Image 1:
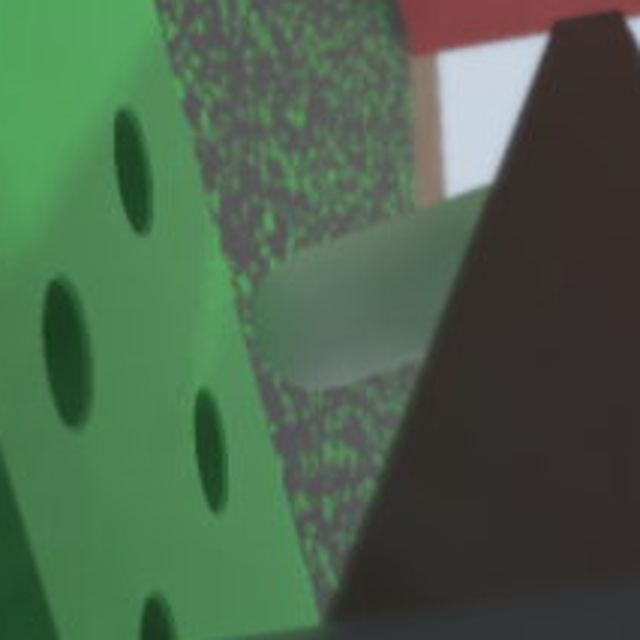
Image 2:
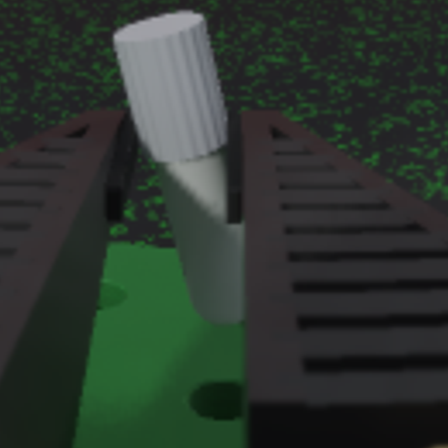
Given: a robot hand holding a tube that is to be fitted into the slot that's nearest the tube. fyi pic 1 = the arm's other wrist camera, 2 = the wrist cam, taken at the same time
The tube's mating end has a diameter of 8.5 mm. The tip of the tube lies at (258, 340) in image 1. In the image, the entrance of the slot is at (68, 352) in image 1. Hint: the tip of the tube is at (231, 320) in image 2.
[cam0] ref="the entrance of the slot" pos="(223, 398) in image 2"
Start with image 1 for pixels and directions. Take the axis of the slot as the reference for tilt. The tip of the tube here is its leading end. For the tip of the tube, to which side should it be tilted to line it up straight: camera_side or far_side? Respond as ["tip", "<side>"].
["tip", "camera_side"]
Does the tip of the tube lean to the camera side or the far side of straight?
It leans to the far side, by 7.6°.
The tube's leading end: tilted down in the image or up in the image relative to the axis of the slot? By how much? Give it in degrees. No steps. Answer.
9.8 degrees down
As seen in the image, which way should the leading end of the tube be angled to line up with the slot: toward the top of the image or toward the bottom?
top
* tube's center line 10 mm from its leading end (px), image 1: (402, 288)
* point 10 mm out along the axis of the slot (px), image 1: (220, 327)
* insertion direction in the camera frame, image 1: [-0.98, 0.19, 0.10]
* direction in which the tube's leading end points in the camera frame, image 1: [-0.91, 0.37, 0.19]
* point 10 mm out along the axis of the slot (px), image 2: (223, 333)
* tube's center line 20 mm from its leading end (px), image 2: (194, 176)
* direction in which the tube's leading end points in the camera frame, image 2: [0.21, 0.96, 0.17]
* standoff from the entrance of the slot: 12 mm
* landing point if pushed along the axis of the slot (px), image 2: (231, 401)
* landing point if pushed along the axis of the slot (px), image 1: (71, 371)
